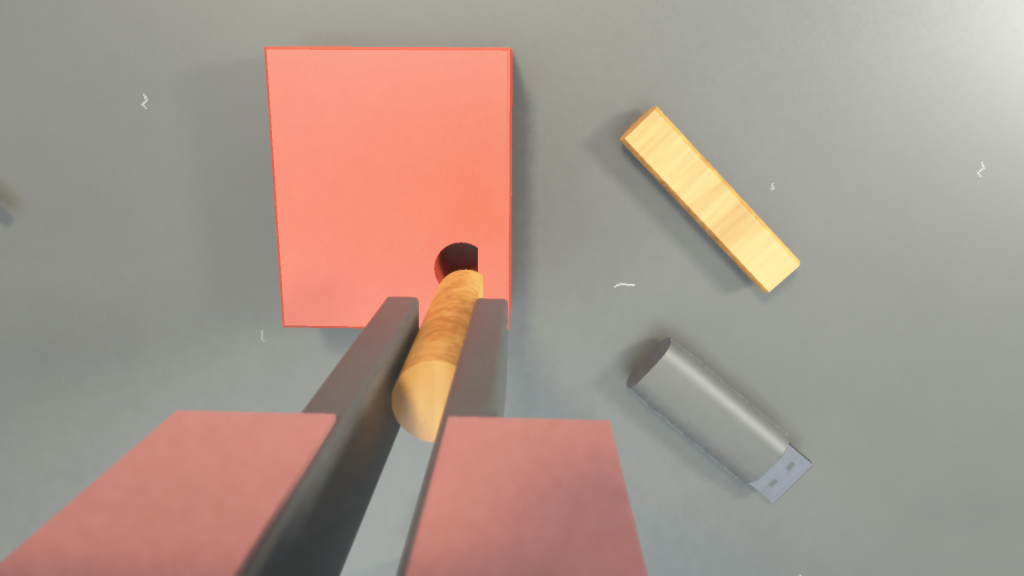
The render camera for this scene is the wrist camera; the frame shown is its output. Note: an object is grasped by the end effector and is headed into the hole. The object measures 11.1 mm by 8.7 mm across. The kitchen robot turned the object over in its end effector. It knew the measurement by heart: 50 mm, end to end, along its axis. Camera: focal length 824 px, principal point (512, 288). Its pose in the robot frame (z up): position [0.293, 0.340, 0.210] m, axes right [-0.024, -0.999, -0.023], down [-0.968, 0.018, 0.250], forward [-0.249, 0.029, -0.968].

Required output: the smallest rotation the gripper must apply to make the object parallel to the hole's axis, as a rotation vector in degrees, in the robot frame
[0, 0, 0]
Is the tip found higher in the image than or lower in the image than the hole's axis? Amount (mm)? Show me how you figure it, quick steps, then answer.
Tip at (465, 298), hole at (461, 269)
Gap along the axis ≈ 27.1 mm
Pushed straight in, it lands at (475, 266)
Its miss has a component of 3.1 px up in the image
Scale that way ≈ 4.49 px/mm
Offset = 3.1 / 4.49 = 0.7 mm
Final answer: 0.7 mm higher
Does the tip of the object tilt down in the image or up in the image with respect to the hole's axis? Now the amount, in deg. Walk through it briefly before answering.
Tip at (465, 298)
30 mm back along its center line: (450, 351)
If it were straight, that would be at (450, 351)
The difference has a component of 0.0 px down in the image
At about 6.33 px/mm, that's 0.0 / 6.33 = 0.0 mm
Its rear end leans asin(0.0 / 30) = 0° that way
Final answer: 0°
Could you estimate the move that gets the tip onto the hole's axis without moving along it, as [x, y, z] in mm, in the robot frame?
[-0.6, 3.0, 0.0]
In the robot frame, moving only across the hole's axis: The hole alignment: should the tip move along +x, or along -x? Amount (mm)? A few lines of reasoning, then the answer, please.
Move right ≈ -3.0 mm, along [-0.02, -1.00, 0.00]
Move down in the image ≈ 0.7 mm, along [-1.00, 0.02, 0.00]
x: -3.0 × -0.02 + 0.7 × -1.0 = -0.6 mm
Final answer: 0.6 mm -x
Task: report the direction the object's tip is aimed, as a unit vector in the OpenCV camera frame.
[0.02, -0.25, 0.97]
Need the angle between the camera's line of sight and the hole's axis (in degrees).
14
